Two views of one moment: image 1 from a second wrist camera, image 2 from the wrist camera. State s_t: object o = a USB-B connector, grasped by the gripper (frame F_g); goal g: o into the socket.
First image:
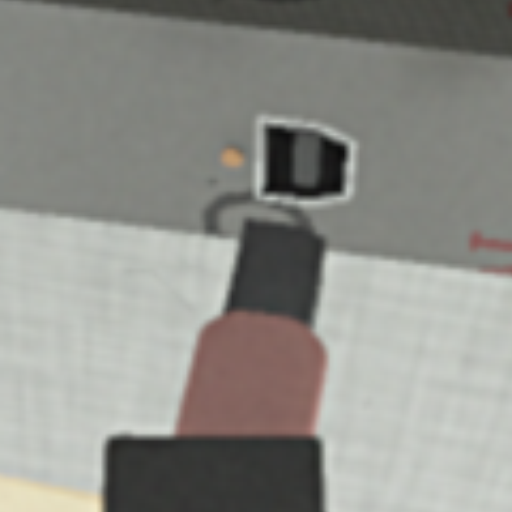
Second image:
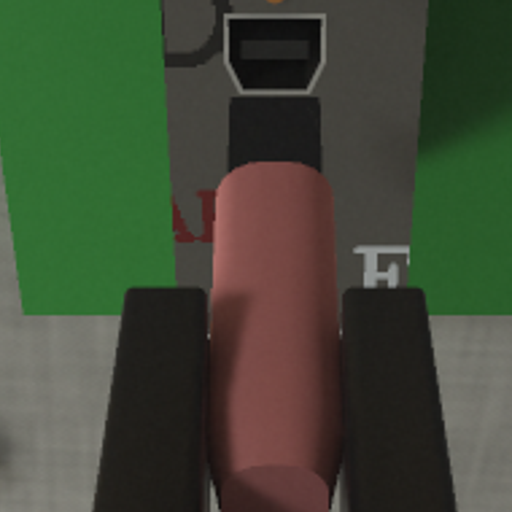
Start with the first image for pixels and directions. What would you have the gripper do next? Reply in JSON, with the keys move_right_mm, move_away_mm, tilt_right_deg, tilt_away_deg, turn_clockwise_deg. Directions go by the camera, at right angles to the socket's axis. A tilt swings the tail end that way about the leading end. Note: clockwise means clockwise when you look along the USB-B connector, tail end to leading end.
{"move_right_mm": 0.0, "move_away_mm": 0.0, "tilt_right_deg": 0, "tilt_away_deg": 0, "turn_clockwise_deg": 0}
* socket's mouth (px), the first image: x=305, y=164
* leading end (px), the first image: x=285, y=254
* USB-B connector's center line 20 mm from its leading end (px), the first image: x=247, y=424
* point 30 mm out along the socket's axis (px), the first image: x=250, y=406
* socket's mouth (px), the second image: x=274, y=54
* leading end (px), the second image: x=274, y=128
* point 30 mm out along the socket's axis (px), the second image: x=274, y=256
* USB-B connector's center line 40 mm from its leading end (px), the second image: x=274, y=447
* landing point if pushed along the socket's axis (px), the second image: x=274, y=54
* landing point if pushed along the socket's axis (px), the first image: x=305, y=164

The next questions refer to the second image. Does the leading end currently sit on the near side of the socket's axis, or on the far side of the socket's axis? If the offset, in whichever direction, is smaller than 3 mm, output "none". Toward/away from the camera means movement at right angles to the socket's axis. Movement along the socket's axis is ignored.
none
